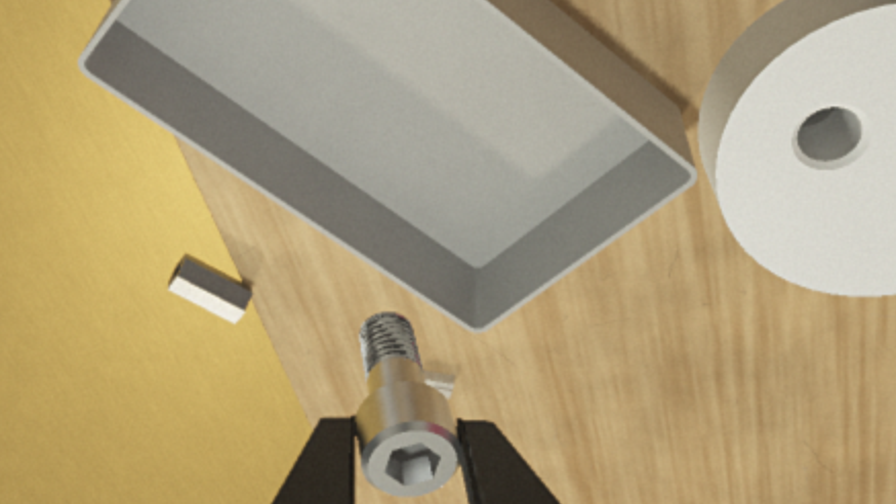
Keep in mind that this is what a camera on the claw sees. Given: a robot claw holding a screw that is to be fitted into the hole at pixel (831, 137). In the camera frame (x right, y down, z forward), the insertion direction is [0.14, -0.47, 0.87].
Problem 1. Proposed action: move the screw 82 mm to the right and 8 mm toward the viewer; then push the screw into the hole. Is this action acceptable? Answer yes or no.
No. Tilt the screw's rear end 11 deg to the left and 4 deg toward the viewer, pivoting on its tip. Then make that move, and slide it straight in.

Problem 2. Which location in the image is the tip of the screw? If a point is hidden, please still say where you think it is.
(385, 331)

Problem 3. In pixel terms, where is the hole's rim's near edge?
(829, 110)

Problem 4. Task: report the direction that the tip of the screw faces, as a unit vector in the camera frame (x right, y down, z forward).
[-0.07, -0.48, 0.88]

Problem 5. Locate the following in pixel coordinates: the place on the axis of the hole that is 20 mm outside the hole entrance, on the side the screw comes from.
(869, 192)

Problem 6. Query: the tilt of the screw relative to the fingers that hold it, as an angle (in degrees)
17

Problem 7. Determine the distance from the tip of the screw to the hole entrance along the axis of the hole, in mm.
26

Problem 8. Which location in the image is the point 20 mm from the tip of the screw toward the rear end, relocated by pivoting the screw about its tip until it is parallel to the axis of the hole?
(375, 407)

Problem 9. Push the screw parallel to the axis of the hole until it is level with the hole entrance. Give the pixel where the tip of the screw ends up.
(396, 253)
